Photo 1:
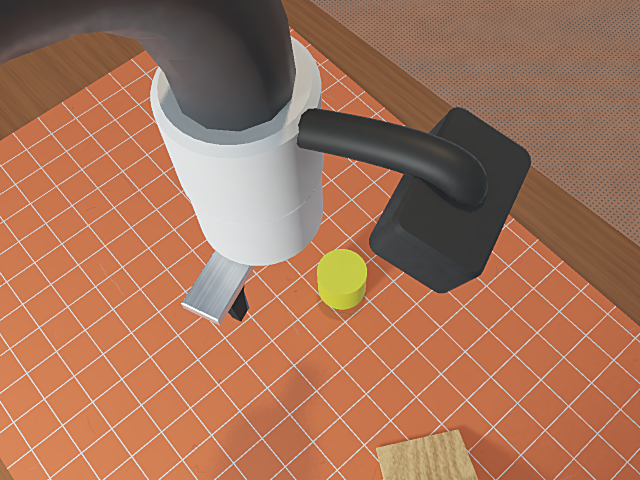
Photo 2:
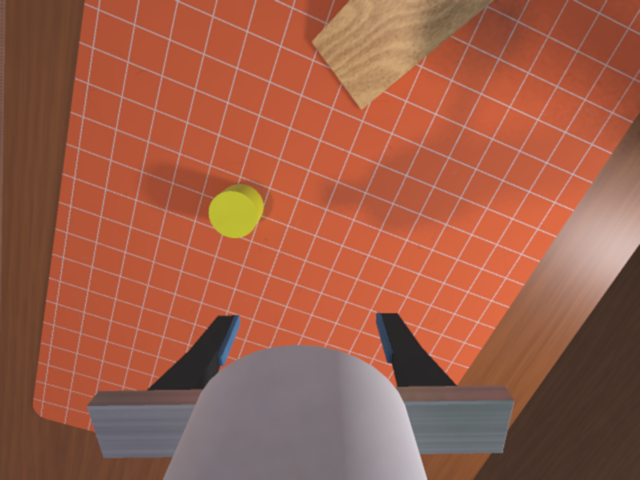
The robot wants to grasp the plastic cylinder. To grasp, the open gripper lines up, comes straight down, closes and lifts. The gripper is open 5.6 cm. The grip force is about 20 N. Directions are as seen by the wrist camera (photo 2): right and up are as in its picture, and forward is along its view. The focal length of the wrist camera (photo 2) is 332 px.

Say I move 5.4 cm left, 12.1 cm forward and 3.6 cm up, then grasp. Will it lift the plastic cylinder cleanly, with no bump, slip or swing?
No

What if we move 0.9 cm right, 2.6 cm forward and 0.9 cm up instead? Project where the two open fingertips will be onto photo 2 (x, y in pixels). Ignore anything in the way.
(270, 288) and (384, 287)

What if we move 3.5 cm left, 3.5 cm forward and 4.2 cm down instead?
(188, 384) and (296, 383)

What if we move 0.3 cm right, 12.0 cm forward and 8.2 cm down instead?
(281, 387) and (353, 386)

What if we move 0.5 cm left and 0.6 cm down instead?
(227, 332) and (363, 330)

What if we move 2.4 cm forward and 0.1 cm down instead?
(252, 308) and (367, 307)

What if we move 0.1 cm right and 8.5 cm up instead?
(241, 113) and (377, 110)

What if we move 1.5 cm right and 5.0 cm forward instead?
(287, 298) and (387, 296)

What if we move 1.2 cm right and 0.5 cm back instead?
(267, 322) and (409, 320)
